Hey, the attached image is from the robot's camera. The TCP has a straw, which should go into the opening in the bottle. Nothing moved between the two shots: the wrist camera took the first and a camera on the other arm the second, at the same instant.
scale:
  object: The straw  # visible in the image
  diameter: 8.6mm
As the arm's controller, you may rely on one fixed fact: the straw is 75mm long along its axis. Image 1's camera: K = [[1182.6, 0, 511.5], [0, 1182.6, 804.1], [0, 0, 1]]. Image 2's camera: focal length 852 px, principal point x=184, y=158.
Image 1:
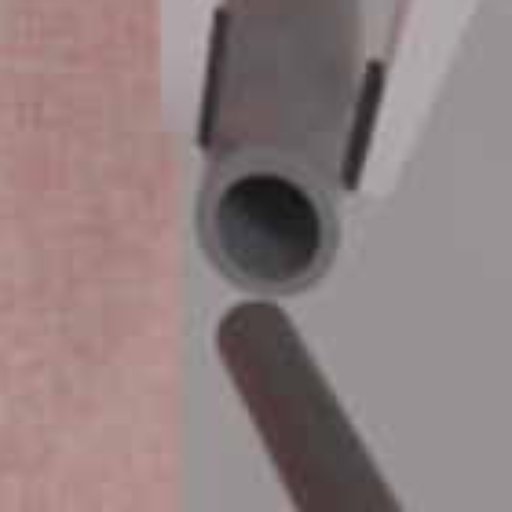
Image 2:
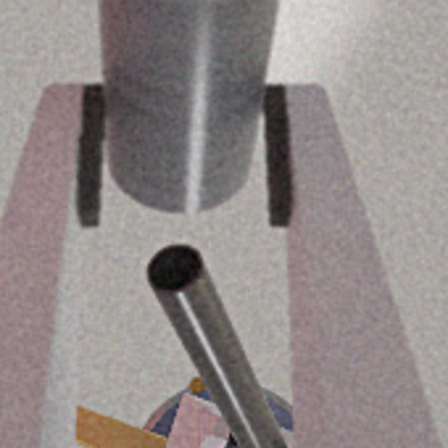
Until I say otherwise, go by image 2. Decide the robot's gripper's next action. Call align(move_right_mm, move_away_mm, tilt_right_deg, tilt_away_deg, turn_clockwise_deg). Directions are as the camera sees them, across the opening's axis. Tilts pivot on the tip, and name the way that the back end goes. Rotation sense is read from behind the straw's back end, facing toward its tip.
align(-0.2, -0.7, -18, 2, 0)
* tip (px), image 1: x=256, y=339
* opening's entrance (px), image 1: x=268, y=228
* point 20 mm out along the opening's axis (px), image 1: x=258, y=303
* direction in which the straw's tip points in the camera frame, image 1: [-0.39, -0.71, 0.59]
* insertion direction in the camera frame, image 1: [-0.09, -0.73, 0.68]
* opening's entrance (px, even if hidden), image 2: x=179, y=155
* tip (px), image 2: x=174, y=268
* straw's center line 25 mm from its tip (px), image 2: x=215, y=351
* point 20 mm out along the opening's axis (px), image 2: x=174, y=246
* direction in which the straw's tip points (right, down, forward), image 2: [-0.26, -0.64, -0.72]
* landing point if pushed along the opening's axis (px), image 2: x=181, y=150
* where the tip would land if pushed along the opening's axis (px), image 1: x=269, y=234
